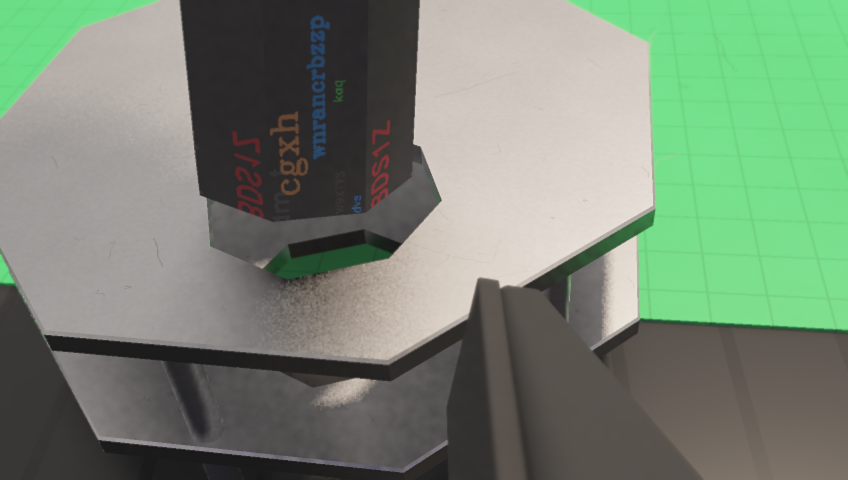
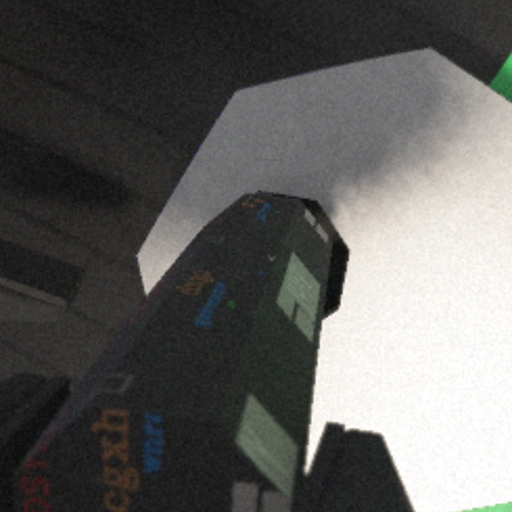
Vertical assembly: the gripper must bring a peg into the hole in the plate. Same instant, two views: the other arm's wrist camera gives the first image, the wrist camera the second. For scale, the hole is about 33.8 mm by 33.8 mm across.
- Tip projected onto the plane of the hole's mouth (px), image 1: (309, 201)
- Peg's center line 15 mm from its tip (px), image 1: (299, 66)
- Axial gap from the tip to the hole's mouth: 0.007 m
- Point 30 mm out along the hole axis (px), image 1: (288, 10)
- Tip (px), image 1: (302, 165)
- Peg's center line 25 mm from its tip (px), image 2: (251, 291)
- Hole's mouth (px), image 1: (321, 193)
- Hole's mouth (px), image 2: (274, 266)
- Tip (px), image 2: (264, 259)
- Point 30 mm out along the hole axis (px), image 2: (242, 280)
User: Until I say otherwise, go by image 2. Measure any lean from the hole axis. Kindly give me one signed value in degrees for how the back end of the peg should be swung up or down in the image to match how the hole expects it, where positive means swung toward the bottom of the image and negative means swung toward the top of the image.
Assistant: -9.9°
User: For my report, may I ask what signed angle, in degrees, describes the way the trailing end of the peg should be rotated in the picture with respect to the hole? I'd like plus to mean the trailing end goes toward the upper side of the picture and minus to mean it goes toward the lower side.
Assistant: +9.9°
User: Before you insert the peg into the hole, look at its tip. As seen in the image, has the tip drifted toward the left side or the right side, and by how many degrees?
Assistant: The left side, 6.0 degrees
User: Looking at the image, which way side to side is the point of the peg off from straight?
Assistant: Left
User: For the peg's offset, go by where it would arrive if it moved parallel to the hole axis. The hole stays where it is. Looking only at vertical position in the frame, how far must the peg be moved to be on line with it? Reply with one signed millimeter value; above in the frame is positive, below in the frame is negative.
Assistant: -2 mm
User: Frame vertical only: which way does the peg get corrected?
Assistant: Toward the bottom
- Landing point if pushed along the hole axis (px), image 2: (271, 257)
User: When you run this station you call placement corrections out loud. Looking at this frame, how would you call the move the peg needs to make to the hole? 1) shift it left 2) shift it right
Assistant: 2
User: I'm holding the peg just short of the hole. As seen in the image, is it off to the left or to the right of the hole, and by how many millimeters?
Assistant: To the left, 1 mm
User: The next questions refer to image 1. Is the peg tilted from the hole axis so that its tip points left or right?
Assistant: Left
